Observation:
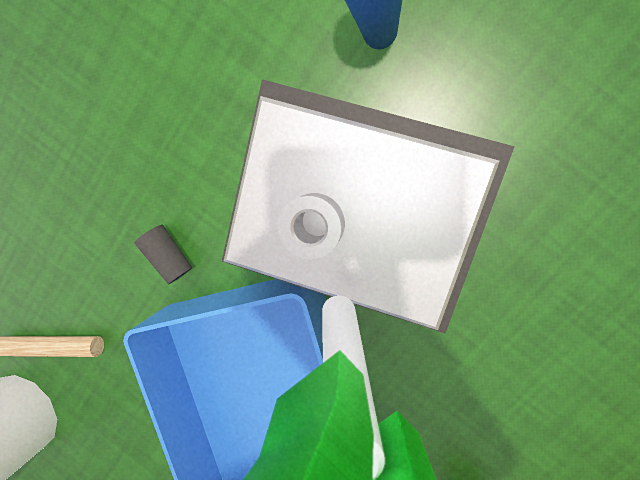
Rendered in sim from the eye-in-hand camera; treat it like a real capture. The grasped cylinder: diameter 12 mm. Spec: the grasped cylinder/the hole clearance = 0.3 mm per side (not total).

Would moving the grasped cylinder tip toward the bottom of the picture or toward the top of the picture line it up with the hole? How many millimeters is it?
29 mm up
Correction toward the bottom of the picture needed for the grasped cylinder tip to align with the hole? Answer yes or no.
no
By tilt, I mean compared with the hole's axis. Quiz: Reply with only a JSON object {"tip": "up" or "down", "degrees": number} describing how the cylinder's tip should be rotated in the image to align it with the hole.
{"tip": "down", "degrees": 3}
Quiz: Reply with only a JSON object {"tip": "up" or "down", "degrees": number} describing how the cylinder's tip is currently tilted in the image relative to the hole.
{"tip": "up", "degrees": 3}
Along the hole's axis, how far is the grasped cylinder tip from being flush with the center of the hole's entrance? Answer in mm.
8 mm
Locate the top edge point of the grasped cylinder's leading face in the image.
[338, 297]
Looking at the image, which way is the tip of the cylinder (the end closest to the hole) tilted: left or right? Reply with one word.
left
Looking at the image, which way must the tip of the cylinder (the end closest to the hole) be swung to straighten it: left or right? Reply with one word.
right
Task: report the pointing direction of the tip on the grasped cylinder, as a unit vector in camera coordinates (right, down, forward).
[0.00, -0.25, 0.97]
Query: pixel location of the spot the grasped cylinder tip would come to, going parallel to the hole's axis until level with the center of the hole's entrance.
[341, 302]
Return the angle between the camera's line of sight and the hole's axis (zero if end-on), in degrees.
15
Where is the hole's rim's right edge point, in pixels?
[325, 228]
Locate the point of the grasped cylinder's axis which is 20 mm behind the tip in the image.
[341, 334]
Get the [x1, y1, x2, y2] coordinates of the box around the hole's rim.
[293, 211, 325, 244]
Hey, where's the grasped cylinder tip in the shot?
[338, 309]
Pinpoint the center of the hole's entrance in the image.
[309, 228]
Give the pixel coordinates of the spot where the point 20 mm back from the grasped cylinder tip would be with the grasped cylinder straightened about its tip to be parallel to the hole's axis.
[330, 331]
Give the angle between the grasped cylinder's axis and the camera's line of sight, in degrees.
24
